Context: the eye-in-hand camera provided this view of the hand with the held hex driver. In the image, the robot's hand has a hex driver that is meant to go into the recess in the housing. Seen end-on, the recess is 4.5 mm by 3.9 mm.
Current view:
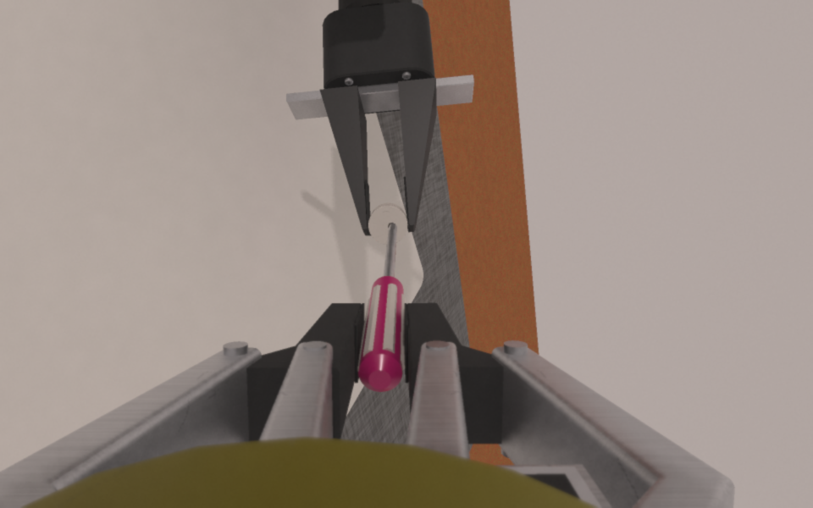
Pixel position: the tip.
(393, 226)

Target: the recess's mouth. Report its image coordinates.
(391, 226)

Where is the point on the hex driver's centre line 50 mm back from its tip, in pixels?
(389, 263)

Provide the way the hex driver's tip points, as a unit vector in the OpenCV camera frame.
[0.00, -0.34, 0.94]

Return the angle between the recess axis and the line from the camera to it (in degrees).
8.8°

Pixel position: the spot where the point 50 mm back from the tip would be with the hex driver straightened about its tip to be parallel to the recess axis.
(392, 246)

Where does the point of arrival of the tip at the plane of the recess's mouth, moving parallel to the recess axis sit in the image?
(393, 220)

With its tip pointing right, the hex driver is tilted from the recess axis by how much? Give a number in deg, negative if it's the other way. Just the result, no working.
1.2

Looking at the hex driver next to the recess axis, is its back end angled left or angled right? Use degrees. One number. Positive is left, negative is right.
1.2

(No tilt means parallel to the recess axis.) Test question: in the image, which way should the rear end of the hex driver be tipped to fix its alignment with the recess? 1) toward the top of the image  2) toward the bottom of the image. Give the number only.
1

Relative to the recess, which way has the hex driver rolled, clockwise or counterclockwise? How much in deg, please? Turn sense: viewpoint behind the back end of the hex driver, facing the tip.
Unclear from this view: probably between 18.0° clockwise and 13.0° counterclockwise. I'd look again from closer, or from another side.

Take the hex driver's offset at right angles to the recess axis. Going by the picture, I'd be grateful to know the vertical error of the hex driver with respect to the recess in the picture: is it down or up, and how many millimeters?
Up, 3.1 mm

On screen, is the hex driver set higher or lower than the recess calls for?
higher
